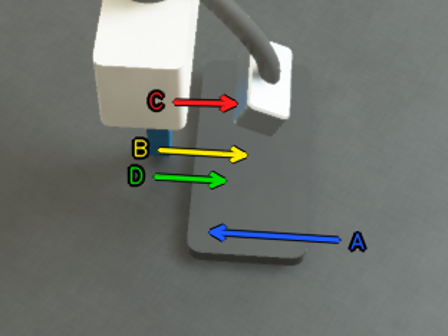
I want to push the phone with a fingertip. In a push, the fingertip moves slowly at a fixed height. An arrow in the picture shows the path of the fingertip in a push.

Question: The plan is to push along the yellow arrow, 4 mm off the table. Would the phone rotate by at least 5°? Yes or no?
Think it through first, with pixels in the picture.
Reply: The push goes from (160, 150) to (244, 155).
In the picture, it goes mostly right.
The center of mass is at (252, 156).
The push's line passes through the center of mass.
Pushing right, through the center of mass, slides it with almost no turn.
Answer: No
